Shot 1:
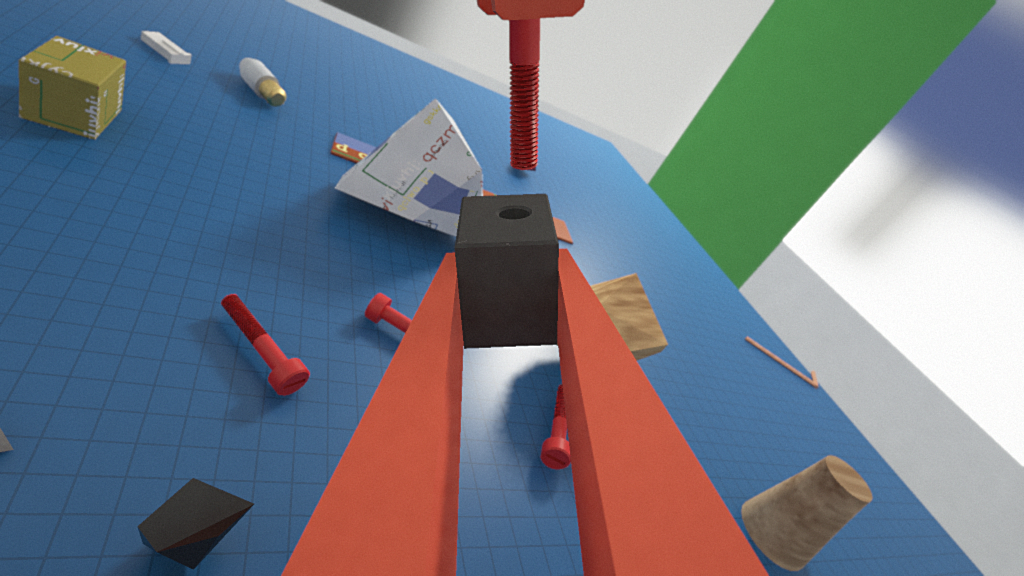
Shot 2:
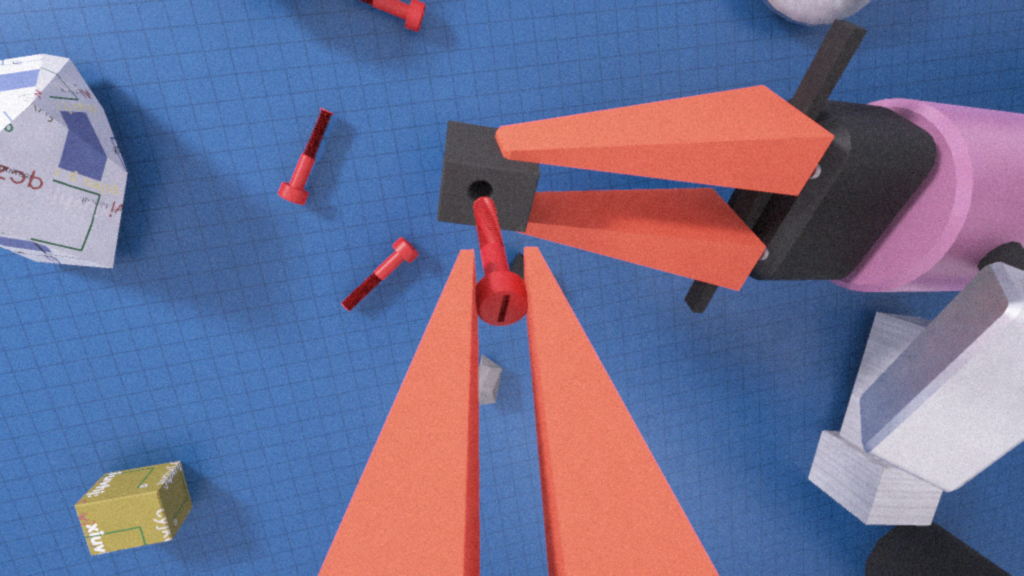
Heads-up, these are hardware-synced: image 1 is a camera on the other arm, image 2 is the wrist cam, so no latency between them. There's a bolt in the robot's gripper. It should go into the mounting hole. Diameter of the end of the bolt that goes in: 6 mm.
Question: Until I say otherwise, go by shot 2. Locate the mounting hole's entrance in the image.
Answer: (480, 192)

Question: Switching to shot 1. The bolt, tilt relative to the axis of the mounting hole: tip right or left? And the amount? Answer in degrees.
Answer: left, 1°

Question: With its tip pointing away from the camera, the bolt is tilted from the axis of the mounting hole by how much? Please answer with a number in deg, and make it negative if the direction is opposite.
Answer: 5

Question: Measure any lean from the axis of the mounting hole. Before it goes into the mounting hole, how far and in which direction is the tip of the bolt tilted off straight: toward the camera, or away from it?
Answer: 5° away from the camera

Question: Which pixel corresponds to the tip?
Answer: (523, 164)

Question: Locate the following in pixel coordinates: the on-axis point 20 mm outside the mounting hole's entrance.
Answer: (511, 121)

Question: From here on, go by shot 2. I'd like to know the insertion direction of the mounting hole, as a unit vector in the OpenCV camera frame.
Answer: [-0.05, -0.66, 0.75]

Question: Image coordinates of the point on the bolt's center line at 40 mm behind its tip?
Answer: (503, 306)

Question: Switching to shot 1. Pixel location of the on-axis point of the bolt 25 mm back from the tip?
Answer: (524, 37)

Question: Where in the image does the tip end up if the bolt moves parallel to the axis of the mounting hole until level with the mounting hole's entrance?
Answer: (524, 212)

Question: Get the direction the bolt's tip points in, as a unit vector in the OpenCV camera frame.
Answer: [0.01, 0.81, 0.59]

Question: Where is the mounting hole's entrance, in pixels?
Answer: (514, 212)

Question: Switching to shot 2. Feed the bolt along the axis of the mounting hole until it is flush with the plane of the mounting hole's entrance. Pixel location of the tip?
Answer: (483, 185)

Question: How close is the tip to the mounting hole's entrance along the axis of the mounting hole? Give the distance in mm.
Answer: 10.9 mm

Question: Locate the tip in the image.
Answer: (484, 205)

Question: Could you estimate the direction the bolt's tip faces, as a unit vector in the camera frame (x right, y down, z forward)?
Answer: [-0.14, -0.65, 0.75]
